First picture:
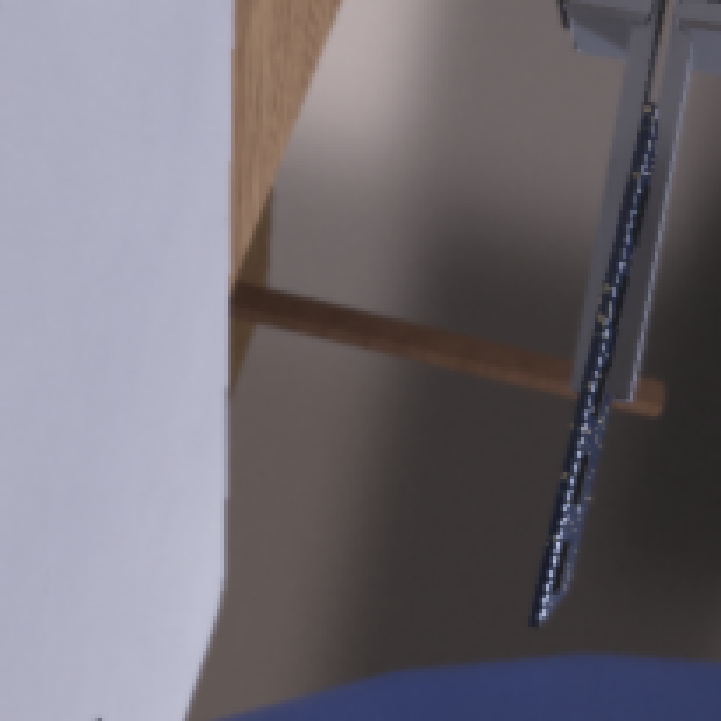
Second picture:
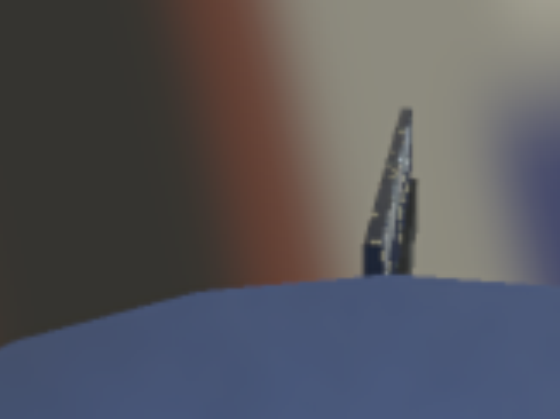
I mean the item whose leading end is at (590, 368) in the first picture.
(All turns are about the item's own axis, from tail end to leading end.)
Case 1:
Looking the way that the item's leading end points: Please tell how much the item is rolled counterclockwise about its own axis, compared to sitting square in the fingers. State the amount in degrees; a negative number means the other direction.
3
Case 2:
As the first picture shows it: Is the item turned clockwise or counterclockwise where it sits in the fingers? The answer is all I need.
clockwise
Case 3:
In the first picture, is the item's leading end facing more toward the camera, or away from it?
toward
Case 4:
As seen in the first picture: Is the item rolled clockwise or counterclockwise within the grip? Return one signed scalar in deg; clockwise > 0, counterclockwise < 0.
3
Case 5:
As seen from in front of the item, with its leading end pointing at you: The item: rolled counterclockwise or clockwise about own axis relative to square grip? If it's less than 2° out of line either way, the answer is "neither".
clockwise
